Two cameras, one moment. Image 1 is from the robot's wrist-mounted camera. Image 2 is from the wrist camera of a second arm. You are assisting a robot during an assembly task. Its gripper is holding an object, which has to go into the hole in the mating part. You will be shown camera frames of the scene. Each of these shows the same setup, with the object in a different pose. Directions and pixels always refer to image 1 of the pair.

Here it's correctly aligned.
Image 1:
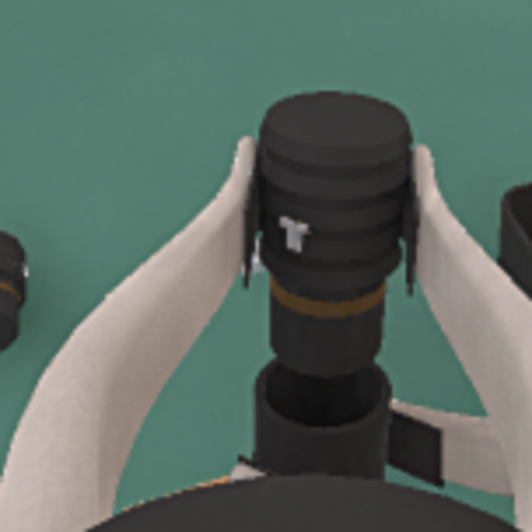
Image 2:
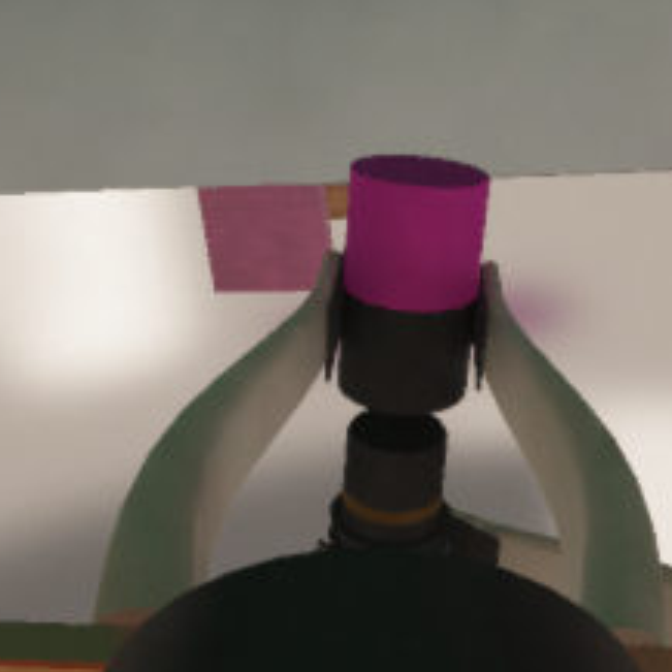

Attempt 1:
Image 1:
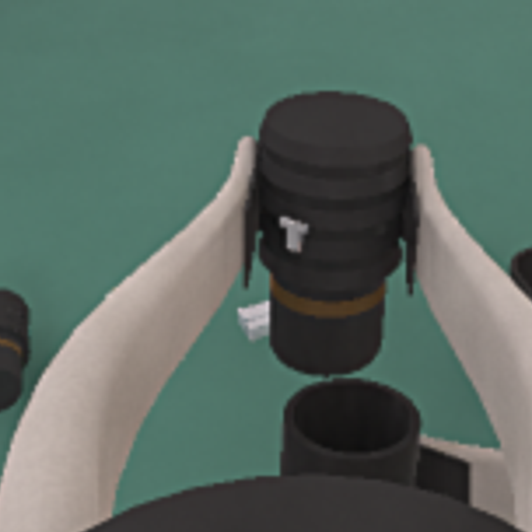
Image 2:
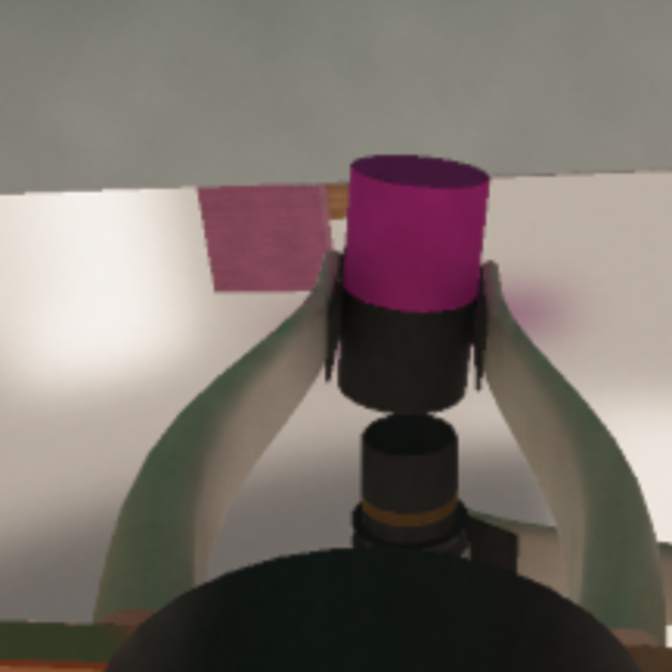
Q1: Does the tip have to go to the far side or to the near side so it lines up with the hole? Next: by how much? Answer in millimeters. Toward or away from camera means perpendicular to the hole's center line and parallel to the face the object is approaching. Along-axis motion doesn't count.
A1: 1.5 mm to the near side
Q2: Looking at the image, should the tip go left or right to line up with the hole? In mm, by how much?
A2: 7.2 mm right
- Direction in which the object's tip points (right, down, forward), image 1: [-0.07, 0.91, 0.40]

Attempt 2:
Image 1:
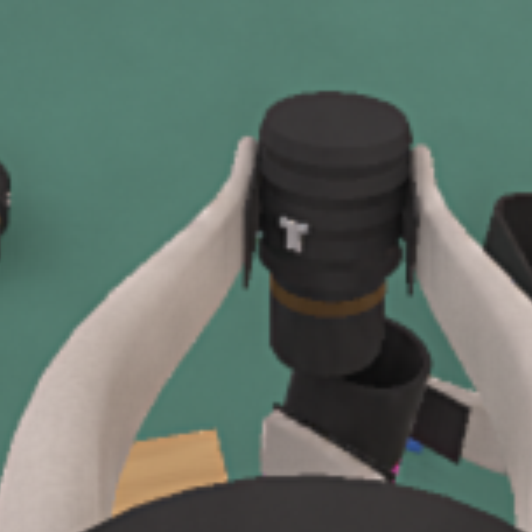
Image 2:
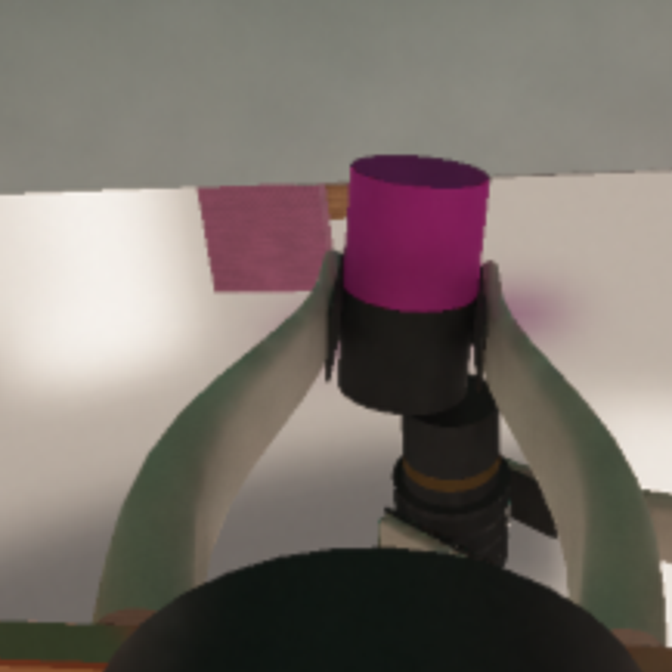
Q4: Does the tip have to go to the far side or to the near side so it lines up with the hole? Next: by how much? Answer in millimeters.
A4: 8.8 mm to the far side
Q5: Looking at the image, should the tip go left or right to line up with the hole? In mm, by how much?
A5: 9.3 mm right
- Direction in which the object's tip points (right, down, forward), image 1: [-0.07, 0.91, 0.40]
